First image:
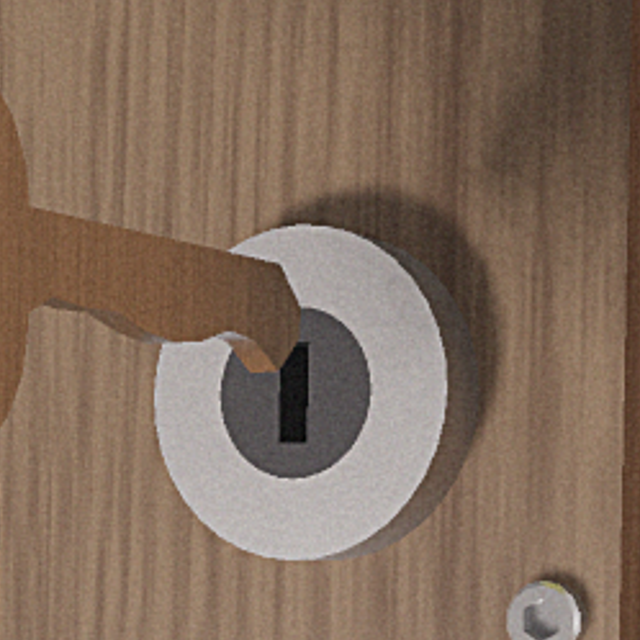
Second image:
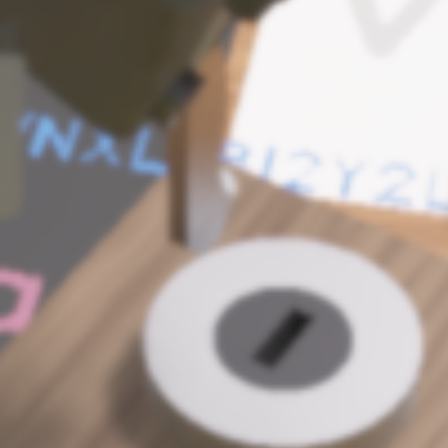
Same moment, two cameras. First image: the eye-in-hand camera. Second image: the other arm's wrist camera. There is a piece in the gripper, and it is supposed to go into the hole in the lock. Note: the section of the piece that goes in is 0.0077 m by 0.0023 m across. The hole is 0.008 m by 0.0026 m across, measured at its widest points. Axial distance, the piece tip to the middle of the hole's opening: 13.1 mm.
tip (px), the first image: [286, 322]
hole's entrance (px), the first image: [294, 392]
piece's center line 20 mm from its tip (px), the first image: [131, 294]
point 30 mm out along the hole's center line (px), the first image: [73, 362]
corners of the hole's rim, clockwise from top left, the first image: [280, 342], [309, 341], [307, 443], [278, 443]
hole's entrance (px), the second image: [283, 338]
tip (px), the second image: [201, 242]
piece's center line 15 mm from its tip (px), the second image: [201, 123]
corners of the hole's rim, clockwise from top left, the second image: [293, 307], [316, 317], [272, 370], [249, 359]
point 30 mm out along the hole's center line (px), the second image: [290, 109]
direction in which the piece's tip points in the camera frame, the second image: [0.01, 0.68, 0.74]
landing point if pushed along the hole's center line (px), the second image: [201, 337]
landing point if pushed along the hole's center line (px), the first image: [370, 338]
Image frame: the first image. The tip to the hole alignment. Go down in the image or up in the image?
down
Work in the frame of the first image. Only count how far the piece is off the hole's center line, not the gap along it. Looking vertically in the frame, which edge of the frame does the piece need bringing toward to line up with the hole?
The bottom edge
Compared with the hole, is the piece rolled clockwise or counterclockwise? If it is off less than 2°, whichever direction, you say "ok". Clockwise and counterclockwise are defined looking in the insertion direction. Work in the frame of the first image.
ok
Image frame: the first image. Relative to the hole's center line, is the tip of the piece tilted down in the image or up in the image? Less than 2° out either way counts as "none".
none
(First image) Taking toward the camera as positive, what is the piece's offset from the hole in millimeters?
5.9 mm
